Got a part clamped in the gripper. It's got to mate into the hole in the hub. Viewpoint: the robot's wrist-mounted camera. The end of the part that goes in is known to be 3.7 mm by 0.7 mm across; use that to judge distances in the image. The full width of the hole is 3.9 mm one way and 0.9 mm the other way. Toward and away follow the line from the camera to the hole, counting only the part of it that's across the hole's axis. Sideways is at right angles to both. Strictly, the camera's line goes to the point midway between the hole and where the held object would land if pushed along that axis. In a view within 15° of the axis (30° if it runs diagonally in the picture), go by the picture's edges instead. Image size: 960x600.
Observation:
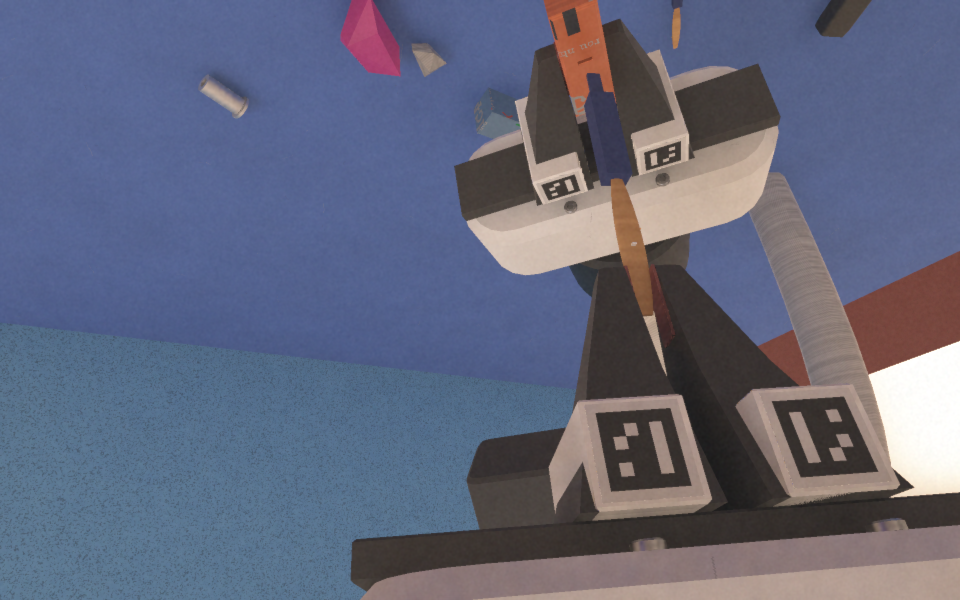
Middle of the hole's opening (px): x=585, y=61
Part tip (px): x=592, y=74
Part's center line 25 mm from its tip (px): x=608, y=145
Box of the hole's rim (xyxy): [577, 57, 592, 65]
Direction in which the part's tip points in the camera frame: [-0.07, -0.90, 0.43]
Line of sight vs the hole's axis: 43°
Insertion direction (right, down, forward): [-0.11, -0.89, 0.45]
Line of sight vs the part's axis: 44°
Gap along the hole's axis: 2.7 mm
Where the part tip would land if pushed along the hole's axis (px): x=590, y=67
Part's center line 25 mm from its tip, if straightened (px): x=613, y=144
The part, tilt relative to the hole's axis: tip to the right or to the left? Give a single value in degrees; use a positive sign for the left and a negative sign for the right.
-2
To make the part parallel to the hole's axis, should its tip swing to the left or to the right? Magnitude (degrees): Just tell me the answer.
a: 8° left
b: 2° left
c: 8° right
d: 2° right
b
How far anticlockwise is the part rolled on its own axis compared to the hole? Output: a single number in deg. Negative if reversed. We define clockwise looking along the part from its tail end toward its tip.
-27
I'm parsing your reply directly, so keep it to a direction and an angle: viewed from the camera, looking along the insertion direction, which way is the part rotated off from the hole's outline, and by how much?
clockwise 27°
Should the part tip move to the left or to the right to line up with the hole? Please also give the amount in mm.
Left, 1.0 mm
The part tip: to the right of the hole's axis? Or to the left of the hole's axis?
Right
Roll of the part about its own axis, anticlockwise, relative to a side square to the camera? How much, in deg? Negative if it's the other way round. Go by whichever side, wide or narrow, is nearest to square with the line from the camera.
-27
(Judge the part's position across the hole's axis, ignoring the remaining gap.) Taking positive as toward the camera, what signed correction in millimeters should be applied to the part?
+2.7 mm
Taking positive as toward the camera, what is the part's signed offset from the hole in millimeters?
-2.7 mm
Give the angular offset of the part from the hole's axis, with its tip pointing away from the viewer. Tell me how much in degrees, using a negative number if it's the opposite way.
0
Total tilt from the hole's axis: 2°
